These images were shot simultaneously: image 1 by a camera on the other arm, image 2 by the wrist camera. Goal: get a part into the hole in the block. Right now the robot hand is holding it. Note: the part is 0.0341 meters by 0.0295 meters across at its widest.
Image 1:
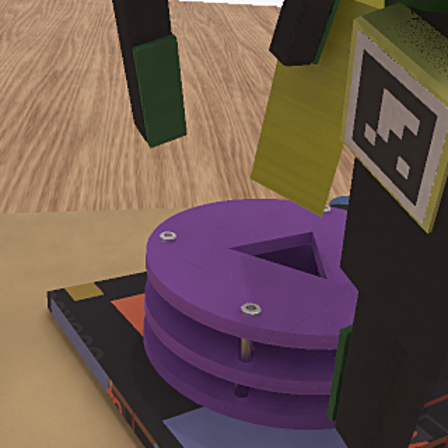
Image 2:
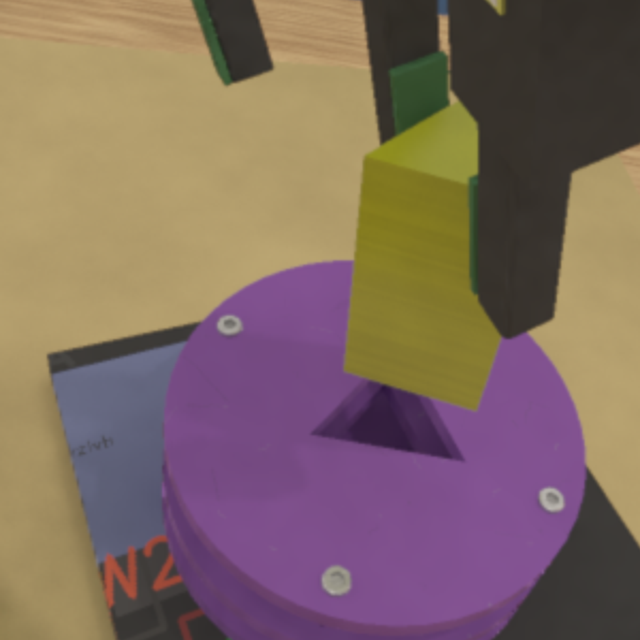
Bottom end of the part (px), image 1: x=299, y=191
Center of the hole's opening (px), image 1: x=289, y=252
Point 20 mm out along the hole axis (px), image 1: x=295, y=205
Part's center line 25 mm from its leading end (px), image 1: x=316, y=130
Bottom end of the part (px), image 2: x=419, y=359
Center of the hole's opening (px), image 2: x=392, y=410
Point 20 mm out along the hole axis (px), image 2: x=407, y=366
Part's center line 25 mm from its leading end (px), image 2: x=432, y=300
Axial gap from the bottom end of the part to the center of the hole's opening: 25.1 mm
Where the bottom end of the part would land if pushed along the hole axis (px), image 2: x=399, y=415
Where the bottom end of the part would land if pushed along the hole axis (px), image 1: x=291, y=249
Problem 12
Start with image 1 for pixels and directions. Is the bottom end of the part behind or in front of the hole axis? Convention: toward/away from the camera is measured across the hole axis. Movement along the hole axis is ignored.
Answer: Behind
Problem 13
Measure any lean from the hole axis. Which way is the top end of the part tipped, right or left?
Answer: It's tipped right.
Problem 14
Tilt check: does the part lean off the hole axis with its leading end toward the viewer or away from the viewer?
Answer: Away
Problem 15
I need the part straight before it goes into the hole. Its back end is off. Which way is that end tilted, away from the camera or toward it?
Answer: Toward the camera.
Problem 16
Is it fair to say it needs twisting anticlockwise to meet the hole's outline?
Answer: Yes
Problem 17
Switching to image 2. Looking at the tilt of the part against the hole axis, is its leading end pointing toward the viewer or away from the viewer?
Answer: Away
